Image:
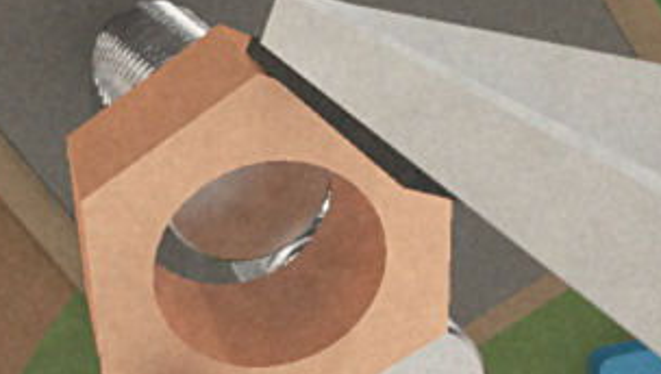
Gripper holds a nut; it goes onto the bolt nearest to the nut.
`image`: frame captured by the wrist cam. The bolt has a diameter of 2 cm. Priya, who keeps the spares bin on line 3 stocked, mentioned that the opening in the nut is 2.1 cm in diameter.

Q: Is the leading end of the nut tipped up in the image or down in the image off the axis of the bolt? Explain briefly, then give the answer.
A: Leading end at (229, 195)
10 mm back along its center line: (251, 235)
If it were straight, that would be at (253, 230)
The difference has a component of 5.9 px down in the image
At about 9.73 px/mm, that's 5.9 / 9.73 = 0.6 mm
Its back end leans asin(0.6 / 10) = 3° that way, so its leading end points up in the image
So: Up

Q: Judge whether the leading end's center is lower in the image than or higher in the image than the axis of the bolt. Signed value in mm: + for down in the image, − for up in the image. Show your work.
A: Leading end at (229, 195), bolt at (246, 184)
Gap along the axis ≈ 7.1 mm
Pushed straight on, it lands at (214, 174)
Its miss has a component of 10.2 px up in the image
Scale that way ≈ 8.6 px/mm
Offset = 10.2 / 8.6 = 1.2 mm
So: -1.2
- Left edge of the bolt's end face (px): (165, 184)
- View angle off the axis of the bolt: 24°
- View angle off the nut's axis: 26°
